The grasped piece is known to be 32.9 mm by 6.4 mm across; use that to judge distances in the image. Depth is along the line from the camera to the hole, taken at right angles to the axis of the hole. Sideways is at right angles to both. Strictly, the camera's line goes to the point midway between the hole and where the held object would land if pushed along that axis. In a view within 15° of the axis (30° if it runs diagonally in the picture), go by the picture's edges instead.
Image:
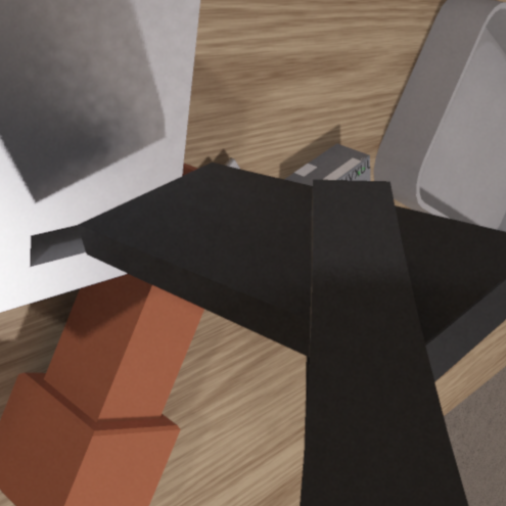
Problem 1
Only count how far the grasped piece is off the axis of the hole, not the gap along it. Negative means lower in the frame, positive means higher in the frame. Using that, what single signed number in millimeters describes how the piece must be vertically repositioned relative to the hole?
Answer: -10.3 mm

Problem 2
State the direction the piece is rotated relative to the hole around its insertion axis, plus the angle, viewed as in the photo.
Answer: counterclockwise, 15°

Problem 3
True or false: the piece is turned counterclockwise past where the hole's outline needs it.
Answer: True

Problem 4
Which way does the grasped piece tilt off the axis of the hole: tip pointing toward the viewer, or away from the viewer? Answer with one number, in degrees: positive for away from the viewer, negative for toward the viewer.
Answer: 11

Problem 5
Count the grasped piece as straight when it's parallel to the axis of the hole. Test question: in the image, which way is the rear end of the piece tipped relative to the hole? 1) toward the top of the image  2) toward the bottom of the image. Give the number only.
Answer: 1

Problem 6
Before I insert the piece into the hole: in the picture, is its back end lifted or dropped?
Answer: Lifted
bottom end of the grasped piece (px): (152, 205)
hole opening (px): (100, 234)
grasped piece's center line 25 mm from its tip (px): (232, 232)
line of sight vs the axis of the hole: 44°
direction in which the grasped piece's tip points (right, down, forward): [-0.68, -0.20, 0.70]
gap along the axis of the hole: 12.3 mm
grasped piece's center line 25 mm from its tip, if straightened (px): (241, 251)
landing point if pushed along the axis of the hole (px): (113, 186)
